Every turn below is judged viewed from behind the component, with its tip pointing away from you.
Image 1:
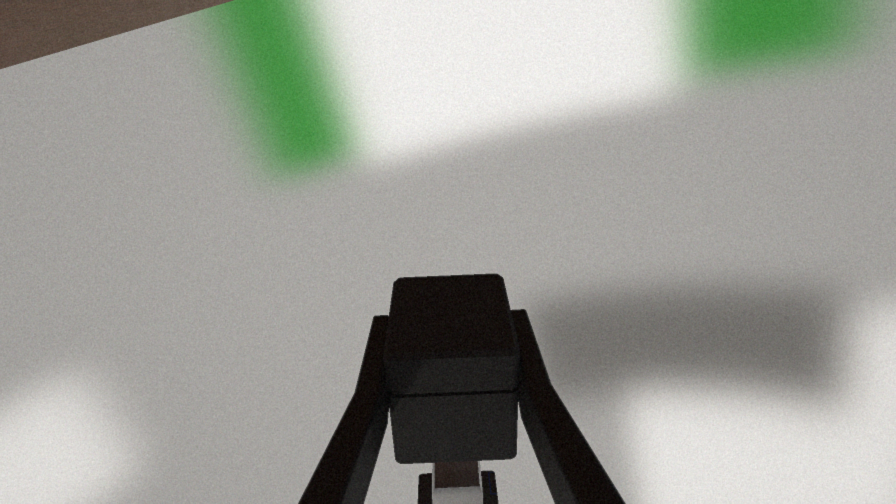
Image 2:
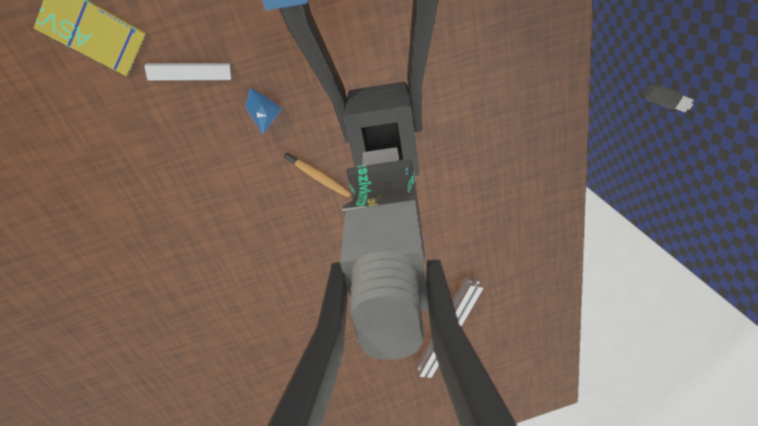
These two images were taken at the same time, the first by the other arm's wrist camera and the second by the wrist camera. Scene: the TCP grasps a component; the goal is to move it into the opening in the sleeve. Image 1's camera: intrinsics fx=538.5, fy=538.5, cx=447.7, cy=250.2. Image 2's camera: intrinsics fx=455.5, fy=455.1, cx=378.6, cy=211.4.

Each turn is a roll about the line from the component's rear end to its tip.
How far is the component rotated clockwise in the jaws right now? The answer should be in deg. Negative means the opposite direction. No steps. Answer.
-7
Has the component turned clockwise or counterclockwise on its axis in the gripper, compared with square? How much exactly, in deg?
counterclockwise, 7°
